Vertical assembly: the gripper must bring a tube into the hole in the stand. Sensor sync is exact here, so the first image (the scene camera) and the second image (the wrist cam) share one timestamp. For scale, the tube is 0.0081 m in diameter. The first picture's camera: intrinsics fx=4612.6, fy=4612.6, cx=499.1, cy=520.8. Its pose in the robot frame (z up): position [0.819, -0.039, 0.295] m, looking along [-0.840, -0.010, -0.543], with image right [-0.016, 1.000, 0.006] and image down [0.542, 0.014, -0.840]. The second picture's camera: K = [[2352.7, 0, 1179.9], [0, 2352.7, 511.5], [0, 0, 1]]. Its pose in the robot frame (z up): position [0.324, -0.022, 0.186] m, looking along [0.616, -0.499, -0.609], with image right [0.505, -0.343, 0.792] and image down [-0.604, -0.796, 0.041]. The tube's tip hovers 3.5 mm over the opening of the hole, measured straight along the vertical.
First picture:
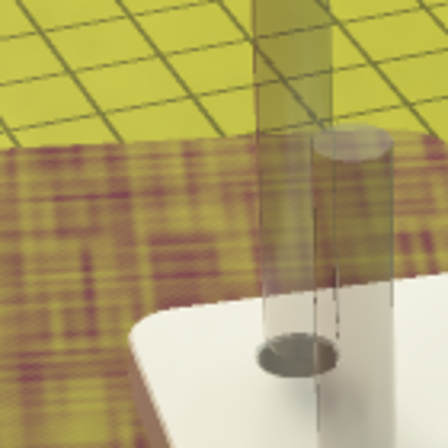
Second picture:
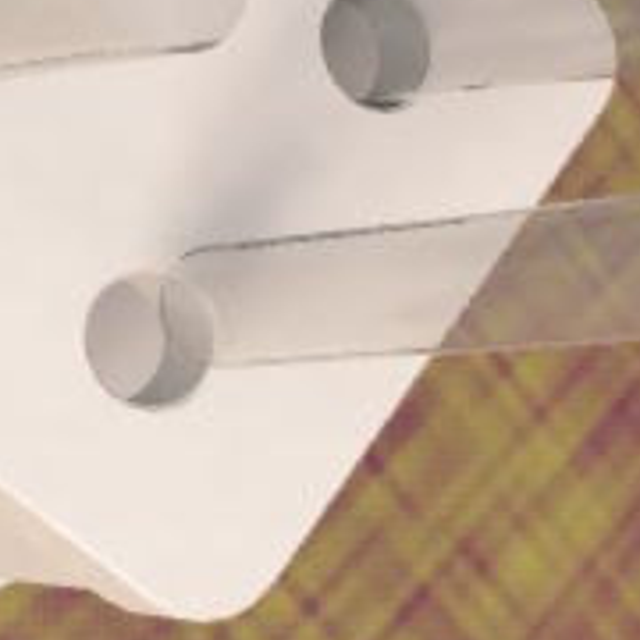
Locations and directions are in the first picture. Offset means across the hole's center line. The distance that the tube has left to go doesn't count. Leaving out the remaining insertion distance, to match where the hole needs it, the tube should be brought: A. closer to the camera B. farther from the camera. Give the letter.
B

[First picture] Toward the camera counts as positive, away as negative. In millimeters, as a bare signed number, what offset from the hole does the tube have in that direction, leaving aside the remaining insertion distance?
2.7

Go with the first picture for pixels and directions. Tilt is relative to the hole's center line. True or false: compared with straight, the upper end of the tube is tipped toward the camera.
True

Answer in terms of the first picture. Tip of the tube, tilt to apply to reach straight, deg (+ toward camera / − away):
5°

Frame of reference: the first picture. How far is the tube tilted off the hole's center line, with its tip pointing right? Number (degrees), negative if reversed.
1

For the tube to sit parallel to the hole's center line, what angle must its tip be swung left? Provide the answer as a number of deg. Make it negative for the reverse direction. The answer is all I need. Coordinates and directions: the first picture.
1
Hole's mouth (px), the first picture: (297, 355)
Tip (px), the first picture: (301, 339)
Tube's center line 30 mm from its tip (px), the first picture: (293, 103)
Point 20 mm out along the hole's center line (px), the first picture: (294, 192)
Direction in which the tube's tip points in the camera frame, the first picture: [0.00, 0.79, 0.62]
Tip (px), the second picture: (210, 308)
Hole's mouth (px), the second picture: (155, 339)
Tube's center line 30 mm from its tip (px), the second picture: (525, 278)
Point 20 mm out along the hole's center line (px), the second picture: (330, 337)
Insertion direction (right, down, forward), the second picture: [-0.79, -0.04, 0.61]
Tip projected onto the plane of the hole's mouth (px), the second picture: (180, 308)
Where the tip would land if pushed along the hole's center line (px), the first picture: (302, 368)

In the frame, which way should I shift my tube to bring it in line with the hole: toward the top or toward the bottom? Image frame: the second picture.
bottom

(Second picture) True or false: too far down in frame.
False

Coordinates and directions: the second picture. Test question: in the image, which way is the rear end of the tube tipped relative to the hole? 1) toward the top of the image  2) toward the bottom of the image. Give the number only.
1

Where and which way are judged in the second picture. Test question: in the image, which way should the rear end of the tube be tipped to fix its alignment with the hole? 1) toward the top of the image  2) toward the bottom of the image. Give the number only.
2
